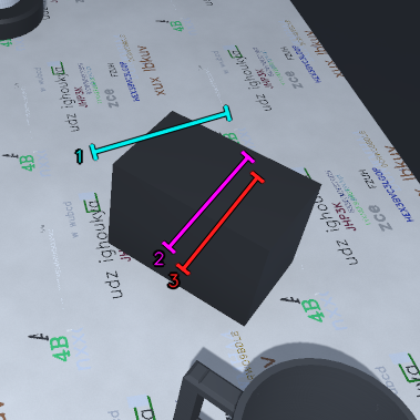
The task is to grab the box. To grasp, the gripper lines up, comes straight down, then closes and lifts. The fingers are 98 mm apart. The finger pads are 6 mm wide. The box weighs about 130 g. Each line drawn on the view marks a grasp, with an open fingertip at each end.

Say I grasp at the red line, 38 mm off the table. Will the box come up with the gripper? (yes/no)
yes
